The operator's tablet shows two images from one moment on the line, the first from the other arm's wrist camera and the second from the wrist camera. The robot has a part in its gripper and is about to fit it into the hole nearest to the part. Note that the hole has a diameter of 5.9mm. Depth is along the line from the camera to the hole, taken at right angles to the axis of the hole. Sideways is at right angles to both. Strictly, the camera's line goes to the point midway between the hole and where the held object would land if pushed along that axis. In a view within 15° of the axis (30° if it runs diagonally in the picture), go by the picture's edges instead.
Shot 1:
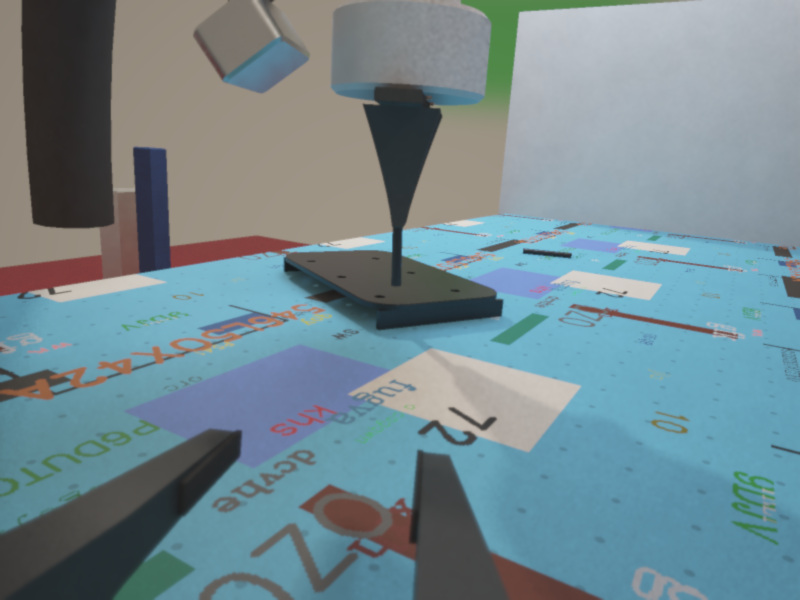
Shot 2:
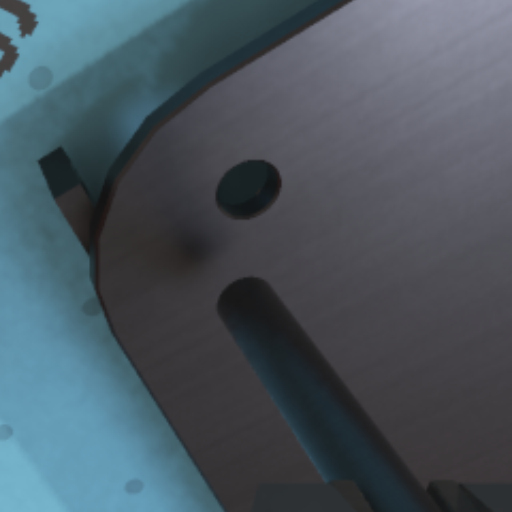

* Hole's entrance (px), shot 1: (379, 296)
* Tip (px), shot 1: (396, 285)
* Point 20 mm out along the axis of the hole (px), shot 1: (381, 260)
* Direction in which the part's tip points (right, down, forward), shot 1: [-0.03, 0.97, 0.25]
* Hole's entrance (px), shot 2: (248, 190)
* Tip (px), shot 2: (245, 302)
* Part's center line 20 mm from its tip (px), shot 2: (320, 410)
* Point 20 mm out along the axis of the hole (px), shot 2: (321, 286)
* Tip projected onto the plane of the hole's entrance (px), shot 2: (223, 268)
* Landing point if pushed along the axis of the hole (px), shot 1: (395, 298)

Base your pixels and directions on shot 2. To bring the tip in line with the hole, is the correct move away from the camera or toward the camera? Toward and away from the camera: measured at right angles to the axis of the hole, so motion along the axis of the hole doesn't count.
Toward

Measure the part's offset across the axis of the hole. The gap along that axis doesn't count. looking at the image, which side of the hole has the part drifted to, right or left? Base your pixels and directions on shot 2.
left

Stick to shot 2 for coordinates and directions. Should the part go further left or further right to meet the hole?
right

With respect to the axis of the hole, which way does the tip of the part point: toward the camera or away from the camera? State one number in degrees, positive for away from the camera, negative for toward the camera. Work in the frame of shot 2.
1.5

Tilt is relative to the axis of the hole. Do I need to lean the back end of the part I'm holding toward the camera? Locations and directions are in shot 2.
No.
